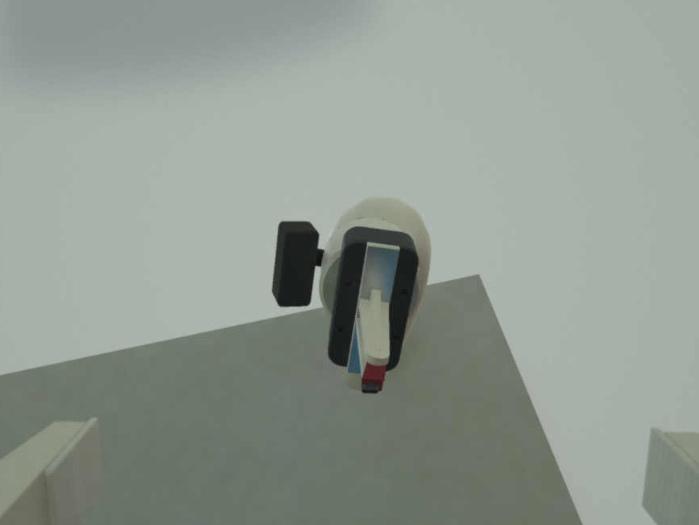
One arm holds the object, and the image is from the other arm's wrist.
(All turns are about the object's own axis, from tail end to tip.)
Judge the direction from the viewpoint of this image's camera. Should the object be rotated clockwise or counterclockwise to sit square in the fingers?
clockwise

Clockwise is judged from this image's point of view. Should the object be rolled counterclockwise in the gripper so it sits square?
no

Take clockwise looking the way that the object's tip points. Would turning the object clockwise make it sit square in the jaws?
no
